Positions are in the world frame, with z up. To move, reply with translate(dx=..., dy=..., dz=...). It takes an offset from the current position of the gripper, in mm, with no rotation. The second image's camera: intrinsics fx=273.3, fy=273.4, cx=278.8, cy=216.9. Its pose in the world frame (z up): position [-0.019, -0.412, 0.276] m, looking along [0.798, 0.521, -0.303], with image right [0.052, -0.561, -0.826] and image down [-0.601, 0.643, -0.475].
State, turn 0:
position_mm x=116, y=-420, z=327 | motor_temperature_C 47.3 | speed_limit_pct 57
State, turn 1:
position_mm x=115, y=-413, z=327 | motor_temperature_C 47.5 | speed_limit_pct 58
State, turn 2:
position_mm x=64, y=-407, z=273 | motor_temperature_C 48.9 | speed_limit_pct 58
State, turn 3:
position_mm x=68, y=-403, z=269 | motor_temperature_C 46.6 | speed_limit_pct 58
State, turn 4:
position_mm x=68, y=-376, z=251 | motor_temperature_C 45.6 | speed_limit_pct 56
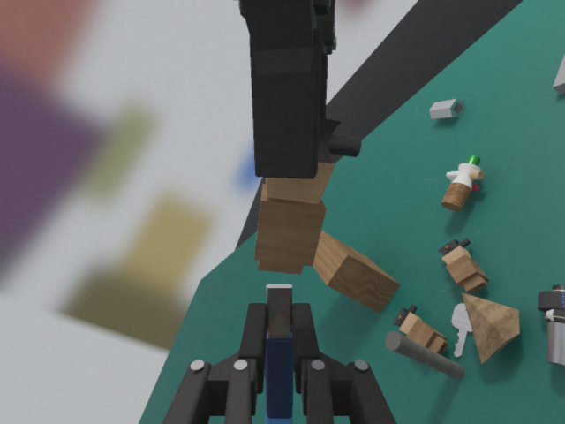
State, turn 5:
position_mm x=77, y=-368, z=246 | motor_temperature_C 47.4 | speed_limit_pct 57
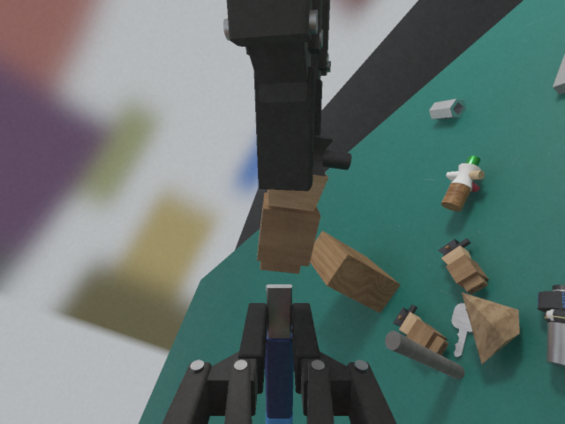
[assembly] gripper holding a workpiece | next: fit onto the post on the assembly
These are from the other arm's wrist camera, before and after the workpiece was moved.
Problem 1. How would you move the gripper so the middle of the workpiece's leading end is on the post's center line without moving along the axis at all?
translate(dx=4, dy=1, dz=0)
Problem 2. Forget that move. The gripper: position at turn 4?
x=68, y=-376, z=251
